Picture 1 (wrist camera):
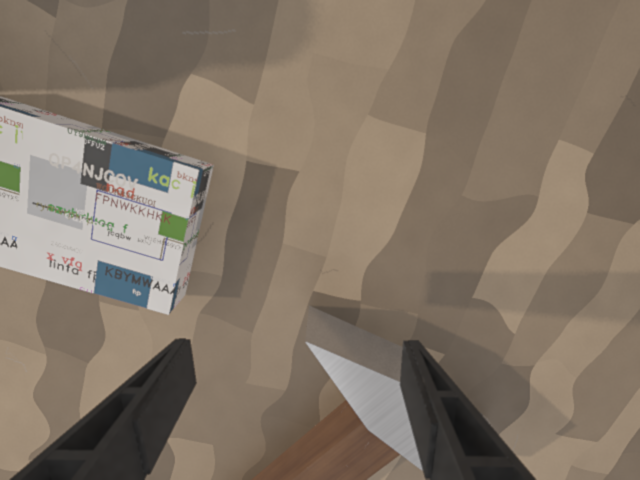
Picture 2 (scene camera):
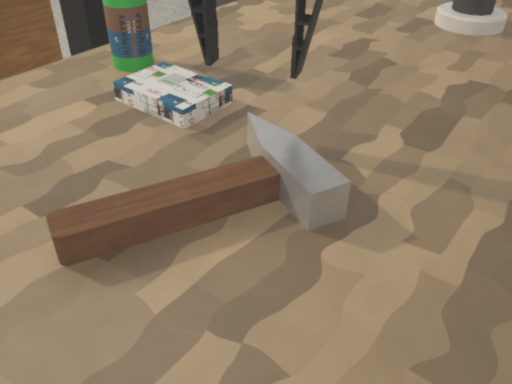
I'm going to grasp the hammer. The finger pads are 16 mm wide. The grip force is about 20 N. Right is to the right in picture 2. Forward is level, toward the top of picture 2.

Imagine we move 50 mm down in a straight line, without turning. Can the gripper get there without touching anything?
Yes
